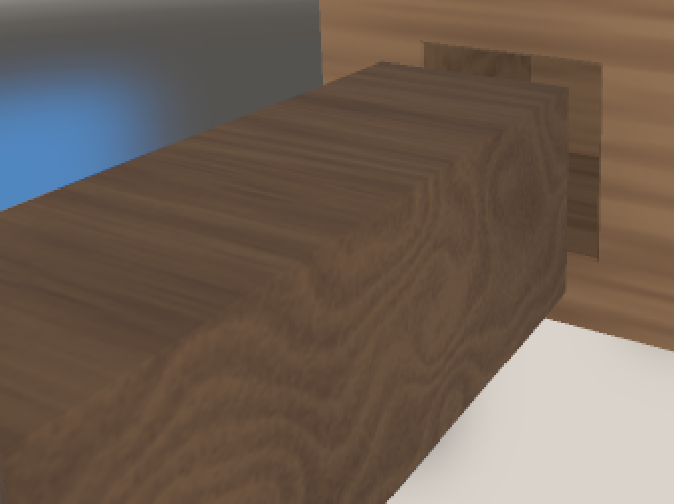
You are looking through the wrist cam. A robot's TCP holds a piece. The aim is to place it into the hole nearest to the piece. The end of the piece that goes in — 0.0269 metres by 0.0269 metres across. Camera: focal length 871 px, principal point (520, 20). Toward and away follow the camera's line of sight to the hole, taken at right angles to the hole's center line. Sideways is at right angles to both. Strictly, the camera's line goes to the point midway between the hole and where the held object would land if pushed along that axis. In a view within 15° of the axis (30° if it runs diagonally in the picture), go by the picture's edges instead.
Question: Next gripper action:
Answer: It's lined up and straight, so push it straight in.
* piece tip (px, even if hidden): (475, 171)
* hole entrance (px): (506, 149)
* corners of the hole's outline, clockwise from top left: (421, 44), (600, 66), (596, 259), (425, 221)
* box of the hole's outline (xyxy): [421, 44, 600, 259]
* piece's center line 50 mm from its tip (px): (171, 383)
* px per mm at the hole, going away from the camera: 6.0
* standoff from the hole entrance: 9.1 mm
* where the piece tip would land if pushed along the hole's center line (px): (507, 149)
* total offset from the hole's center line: 0.0 mm
